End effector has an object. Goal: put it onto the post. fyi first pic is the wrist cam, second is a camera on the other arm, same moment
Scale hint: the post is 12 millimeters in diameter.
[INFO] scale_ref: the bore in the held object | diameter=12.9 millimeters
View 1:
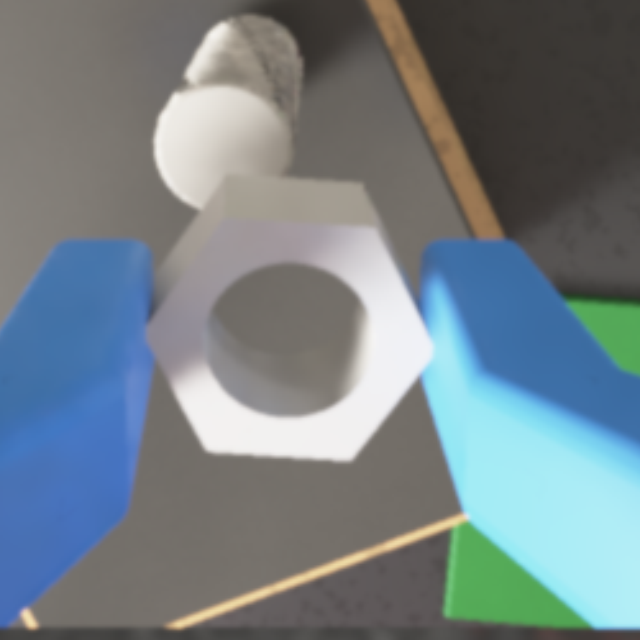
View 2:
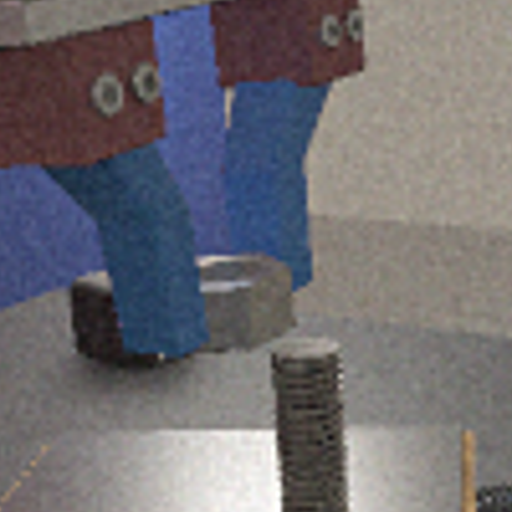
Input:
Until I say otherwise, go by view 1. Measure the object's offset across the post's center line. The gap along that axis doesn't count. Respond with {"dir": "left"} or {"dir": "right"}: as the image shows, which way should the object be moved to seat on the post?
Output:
{"dir": "left"}
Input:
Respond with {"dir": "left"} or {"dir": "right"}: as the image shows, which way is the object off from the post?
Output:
{"dir": "right"}
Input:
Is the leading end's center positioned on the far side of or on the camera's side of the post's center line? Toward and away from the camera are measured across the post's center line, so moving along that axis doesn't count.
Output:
far side
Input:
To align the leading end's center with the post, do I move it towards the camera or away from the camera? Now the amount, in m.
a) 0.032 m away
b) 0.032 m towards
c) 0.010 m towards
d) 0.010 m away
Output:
c
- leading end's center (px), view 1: x=284, y=285
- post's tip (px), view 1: x=222, y=149
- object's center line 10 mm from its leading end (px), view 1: x=289, y=341
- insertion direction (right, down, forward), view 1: [0.07, -0.23, 0.97]
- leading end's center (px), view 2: x=228, y=332
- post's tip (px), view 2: x=305, y=347
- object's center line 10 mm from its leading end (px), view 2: x=220, y=273
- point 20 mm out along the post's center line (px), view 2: x=298, y=224
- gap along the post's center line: 0.003 m
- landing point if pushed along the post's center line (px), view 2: x=229, y=349
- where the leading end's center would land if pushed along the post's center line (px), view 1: x=286, y=272
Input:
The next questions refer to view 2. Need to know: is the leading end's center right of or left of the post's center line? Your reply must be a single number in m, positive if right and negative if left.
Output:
-0.012
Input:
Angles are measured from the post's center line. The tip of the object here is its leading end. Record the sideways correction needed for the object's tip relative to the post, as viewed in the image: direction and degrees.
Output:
Left, 3°
